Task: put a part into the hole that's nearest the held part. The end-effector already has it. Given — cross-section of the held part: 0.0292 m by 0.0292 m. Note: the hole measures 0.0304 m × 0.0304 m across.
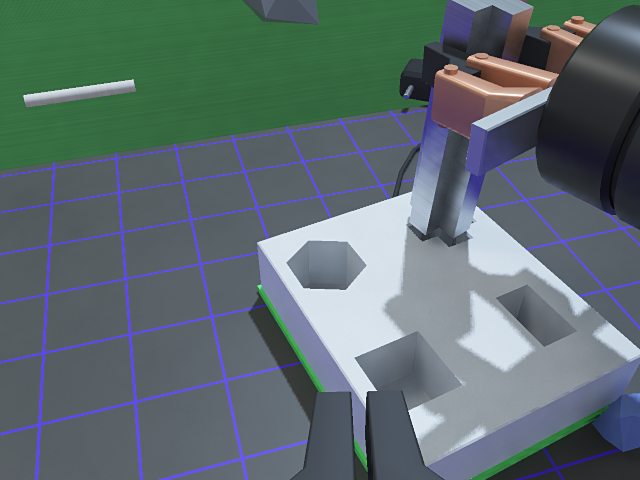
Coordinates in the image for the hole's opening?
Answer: [441, 223]

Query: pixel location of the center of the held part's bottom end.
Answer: [439, 216]

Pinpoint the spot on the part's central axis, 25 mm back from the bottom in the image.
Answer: [448, 175]

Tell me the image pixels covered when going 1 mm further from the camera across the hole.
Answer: 1.3

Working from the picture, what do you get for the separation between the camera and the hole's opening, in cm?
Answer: 30.3 cm

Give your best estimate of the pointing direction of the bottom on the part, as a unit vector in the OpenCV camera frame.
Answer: [-0.03, 0.69, 0.72]

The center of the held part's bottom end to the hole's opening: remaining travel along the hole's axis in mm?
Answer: 5.0 mm

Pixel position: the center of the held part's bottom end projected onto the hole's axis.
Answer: [442, 215]

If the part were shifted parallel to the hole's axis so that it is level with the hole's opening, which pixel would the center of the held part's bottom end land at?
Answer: [437, 224]

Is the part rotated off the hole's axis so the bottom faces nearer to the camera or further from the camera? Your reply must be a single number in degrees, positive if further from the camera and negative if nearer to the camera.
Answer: 3

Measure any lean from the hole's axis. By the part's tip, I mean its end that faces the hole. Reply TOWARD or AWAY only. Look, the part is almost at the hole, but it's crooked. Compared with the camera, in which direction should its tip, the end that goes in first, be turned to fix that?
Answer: TOWARD

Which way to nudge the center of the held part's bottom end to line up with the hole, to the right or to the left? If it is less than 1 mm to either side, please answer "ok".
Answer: right

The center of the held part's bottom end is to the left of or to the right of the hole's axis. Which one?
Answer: left

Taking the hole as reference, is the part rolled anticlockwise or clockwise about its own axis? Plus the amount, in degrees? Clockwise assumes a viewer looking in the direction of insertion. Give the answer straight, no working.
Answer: 11° anticlockwise

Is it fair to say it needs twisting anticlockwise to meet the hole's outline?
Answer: No

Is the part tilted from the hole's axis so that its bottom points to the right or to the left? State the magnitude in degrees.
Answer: 3° left

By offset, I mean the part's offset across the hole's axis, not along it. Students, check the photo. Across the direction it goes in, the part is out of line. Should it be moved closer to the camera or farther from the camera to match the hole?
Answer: Farther

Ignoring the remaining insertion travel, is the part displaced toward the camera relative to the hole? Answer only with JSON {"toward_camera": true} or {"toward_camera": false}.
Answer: {"toward_camera": true}
